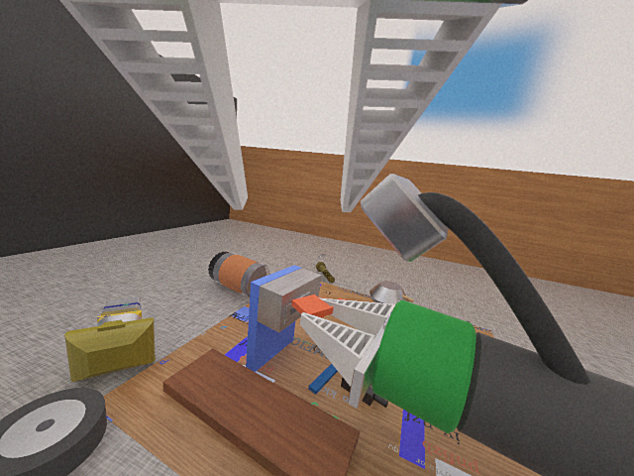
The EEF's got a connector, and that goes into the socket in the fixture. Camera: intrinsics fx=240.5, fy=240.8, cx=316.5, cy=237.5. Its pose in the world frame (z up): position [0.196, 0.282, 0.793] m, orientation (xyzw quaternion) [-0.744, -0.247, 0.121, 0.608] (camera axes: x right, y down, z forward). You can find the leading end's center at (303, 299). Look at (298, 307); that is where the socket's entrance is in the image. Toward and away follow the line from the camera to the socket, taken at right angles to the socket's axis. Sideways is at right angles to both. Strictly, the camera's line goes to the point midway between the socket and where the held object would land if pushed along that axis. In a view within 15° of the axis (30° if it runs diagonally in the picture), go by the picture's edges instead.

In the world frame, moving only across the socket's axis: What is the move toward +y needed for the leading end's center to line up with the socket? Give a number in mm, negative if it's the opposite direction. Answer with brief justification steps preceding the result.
Move toward the bottom of the picture ≈ 7.4 mm, along [0.00, -0.54, -0.84]
Move further from the camera ≈ 7.3 mm, along [0.00, 0.84, -0.54]
y: 7.4 × -0.54 + 7.3 × 0.84 = 2.1 mm
Final answer: 2.1

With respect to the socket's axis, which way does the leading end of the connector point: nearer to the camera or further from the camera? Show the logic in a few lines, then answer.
If it were straight, the connector would be seen about 63° from end-on
It's seen about 45° from end-on
Its tail end leans 63 - 45 = 18° nearer to the camera, so its leading end points further from the camera
Final answer: Further

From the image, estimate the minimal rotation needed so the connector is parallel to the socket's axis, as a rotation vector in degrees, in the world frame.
[0, 1, 22]

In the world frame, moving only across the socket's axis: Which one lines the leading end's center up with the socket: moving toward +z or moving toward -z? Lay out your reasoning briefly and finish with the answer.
Move toward the bottom of the picture ≈ 7.4 mm, along [0.00, -0.54, -0.84]
Move further from the camera ≈ 7.3 mm, along [0.00, 0.84, -0.54]
z: 7.4 × -0.84 + 7.3 × -0.54 = -10.2 mm
Final answer: -z

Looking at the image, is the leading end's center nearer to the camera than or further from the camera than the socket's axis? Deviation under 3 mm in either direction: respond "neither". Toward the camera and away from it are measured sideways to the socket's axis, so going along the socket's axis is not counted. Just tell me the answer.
Nearer

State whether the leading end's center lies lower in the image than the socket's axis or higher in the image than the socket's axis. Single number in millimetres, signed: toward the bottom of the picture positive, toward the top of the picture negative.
-7.4

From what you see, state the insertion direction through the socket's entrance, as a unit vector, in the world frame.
[-1.00, 0.00, 0.00]

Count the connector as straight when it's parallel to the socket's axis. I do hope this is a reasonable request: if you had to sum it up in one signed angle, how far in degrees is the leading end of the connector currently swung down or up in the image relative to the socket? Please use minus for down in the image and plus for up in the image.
+11°
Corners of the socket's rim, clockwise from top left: (290, 309), (306, 299), (305, 305), (289, 315)
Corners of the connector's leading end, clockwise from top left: (291, 299), (314, 294), (313, 299), (291, 305)
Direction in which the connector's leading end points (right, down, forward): [-0.60, -0.25, 0.76]
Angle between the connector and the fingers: 22 degrees
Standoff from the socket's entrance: 5.4 mm
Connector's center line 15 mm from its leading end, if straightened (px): (317, 305)
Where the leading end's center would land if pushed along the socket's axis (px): (298, 297)
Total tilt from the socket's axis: 22 degrees
